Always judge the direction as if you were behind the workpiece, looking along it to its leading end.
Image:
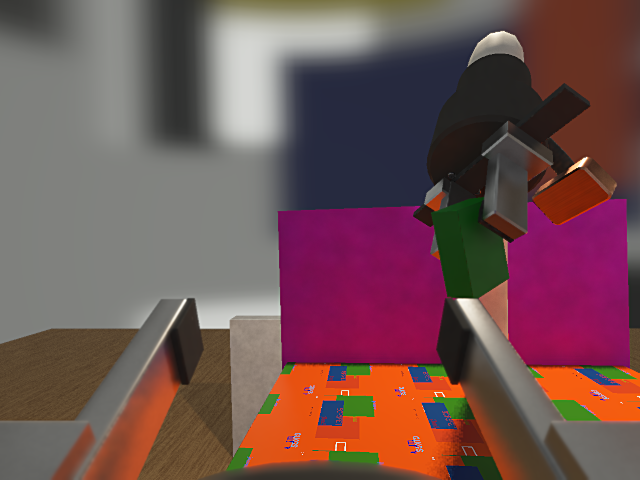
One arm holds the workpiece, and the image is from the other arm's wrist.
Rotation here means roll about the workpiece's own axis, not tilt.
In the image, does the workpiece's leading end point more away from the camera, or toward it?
Toward
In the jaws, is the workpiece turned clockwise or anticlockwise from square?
Anticlockwise
